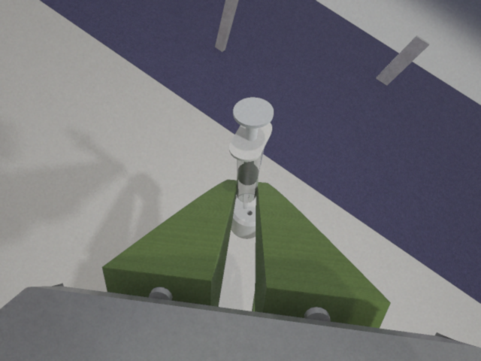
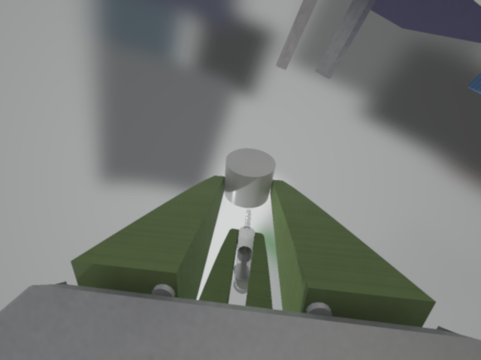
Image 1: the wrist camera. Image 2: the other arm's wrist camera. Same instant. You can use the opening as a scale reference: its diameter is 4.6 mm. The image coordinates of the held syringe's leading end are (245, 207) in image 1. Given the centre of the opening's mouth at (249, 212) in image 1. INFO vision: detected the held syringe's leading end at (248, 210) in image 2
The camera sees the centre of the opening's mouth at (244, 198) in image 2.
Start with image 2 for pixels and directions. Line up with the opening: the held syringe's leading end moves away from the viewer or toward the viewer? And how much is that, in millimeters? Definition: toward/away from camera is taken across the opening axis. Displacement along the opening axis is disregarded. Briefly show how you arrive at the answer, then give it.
Image 2: leading end at (248, 210), opening at (244, 198)
Image 1: leading end at (245, 207), opening at (249, 212)
Let g be the gap along the axis, d the offset away from image 2's camera, and s the offset to the right in image 2
s ≈ 4.6 mm
In image 2 it looks 8.1 mm out along the axis: 0.72 g - 0.7 d + 0.01 s = 8.1
In image 1 it looks 3.5 mm out along the axis: 0.48 g + 0.87 d - 0.09 s = 3.5
Solving: g = 10.1 mm, d = -1.1 mm
So: 1.1 mm away
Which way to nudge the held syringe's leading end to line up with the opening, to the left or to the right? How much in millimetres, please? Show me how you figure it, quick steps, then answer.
Leading end at (248, 210), opening at (244, 198)
Gap along the axis ≈ 10.1 mm
Pushed straight in, it lands at (250, 201)
Its miss has a component of 6.6 px to the right
Scale that way ≈ 1.44 px/mm
Offset = 6.6 / 1.44 = 4.6 mm
So: 4.6 mm left
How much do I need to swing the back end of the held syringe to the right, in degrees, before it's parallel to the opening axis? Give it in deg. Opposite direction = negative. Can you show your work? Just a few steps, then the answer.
Leading end at (248, 210)
50 mm back along its center line: (244, 255)
If it were straight, that would be at (242, 249)
The difference has a component of 2.8 px to the right
At about 1.17 px/mm, that's 2.8 / 1.17 = 2.4 mm
Its back end leans asin(2.4 / 50) = 3° that way, so its leading end points to the left
So: -3
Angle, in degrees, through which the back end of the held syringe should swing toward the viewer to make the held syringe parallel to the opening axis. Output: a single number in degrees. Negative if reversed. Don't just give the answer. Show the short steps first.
Leading end at (248, 210)
50 mm back along its center line: (244, 255)
If it were straight, that would be at (242, 249)
The difference has a component of 5.8 px toward the viewer
At about 1.02 px/mm, that's 5.8 / 1.02 = 5.7 mm
Its back end leans asin(5.7 / 50) = 7° that way, so its leading end points away from the viewer
So: -7
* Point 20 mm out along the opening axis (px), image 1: (252, 200)
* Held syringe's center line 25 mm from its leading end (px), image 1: (246, 192)
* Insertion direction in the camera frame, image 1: [-0.04, 0.59, 0.81]
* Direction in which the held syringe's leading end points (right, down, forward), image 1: [0.03, 0.50, 0.86]
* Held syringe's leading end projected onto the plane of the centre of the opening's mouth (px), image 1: (244, 213)
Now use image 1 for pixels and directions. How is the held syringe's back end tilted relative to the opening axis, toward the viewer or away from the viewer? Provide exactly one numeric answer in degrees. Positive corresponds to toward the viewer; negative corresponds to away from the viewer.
7
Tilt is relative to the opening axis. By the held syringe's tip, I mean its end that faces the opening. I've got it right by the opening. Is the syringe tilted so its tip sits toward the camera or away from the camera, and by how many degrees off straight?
Tip away from the camera, 7°
